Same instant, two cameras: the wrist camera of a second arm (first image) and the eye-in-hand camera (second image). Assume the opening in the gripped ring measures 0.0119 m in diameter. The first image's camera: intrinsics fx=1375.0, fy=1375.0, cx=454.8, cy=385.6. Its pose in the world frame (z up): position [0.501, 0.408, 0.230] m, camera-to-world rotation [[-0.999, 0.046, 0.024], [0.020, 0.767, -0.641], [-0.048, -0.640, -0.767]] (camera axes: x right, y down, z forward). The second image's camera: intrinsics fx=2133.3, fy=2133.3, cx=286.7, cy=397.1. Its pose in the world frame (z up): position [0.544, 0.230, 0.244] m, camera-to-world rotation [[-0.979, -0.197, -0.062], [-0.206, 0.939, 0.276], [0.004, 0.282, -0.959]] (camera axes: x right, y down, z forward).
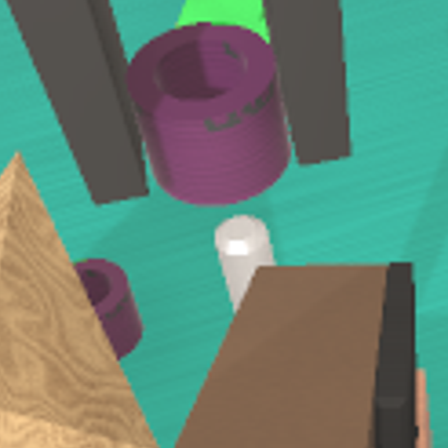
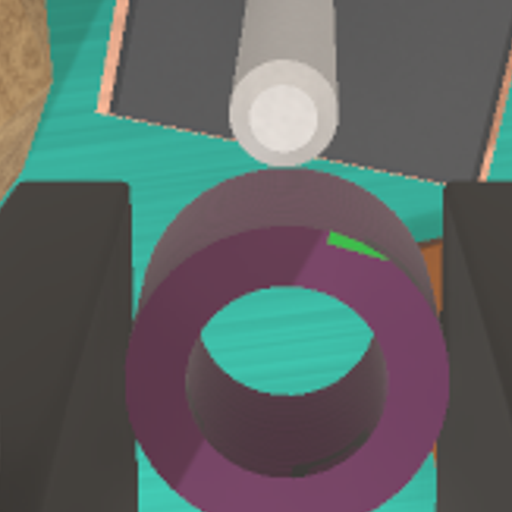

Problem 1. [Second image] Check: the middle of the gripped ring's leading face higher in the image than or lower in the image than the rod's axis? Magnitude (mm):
lower, 7 mm

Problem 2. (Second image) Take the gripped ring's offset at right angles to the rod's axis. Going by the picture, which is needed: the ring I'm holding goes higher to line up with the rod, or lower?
higher

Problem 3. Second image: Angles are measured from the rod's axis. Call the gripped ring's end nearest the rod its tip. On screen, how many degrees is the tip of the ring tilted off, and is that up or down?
1.8°, down

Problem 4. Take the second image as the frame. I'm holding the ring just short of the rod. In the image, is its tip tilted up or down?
Down
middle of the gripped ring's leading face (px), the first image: (221, 157)
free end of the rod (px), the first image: (239, 228)
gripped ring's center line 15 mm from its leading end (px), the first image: (201, 70)
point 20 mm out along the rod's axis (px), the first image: (214, 133)
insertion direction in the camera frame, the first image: [0.05, 0.58, 0.82]
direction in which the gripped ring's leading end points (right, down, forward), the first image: [0.04, 0.60, 0.80]
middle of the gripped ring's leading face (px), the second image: (286, 309)
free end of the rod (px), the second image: (283, 118)
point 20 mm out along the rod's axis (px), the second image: (279, 190)
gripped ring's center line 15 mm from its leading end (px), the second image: (286, 382)
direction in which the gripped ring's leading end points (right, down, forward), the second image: [0.00, -0.33, 0.94]
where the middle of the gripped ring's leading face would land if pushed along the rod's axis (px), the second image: (290, 215)
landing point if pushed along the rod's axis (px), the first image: (249, 263)

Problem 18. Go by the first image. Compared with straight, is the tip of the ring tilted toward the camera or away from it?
The tip is tilted 1.7° toward the camera.

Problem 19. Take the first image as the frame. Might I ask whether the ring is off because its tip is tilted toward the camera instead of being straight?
Yes
